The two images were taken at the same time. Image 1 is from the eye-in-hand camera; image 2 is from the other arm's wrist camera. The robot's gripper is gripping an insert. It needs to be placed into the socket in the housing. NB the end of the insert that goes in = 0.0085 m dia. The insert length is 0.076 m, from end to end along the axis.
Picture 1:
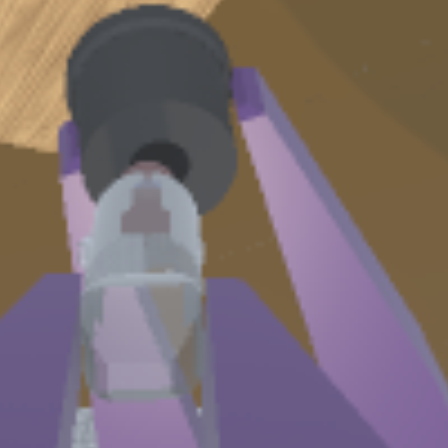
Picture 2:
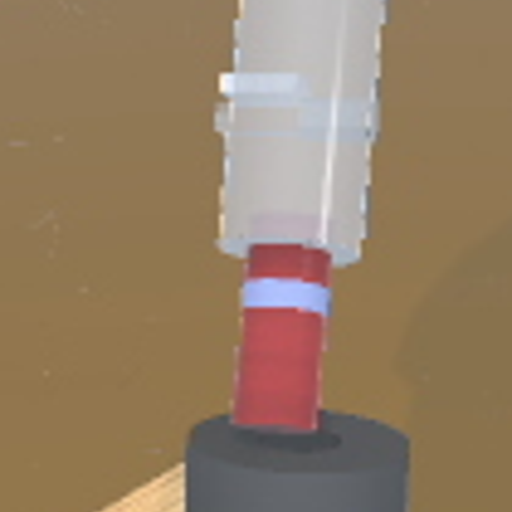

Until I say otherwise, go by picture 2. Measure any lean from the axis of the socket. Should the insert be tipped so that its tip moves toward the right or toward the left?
Its tip should move toward the right.
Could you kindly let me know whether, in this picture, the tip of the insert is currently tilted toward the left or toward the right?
The tip is tilted toward the left.
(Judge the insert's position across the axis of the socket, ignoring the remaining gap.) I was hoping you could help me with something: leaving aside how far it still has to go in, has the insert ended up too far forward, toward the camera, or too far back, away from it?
forward
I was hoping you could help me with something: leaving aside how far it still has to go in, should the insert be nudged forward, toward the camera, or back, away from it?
back
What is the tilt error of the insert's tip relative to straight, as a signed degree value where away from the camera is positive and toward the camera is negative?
-22°
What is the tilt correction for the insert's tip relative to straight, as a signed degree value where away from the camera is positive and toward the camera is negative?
+22°
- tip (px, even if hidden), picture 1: (147,189)
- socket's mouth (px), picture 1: (159,166)
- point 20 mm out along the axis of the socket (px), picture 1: (170,254)
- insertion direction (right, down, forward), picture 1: [-0.03, -0.69, 0.72]
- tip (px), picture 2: (273,428)
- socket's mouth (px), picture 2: (298,439)
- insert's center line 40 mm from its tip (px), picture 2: (309,19)
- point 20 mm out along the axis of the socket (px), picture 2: (308,238)
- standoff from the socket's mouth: 2 mm
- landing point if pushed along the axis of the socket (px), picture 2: (272,444)
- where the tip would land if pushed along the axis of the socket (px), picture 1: (146,182)
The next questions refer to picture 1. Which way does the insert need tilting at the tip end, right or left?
Left
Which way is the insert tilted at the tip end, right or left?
Right
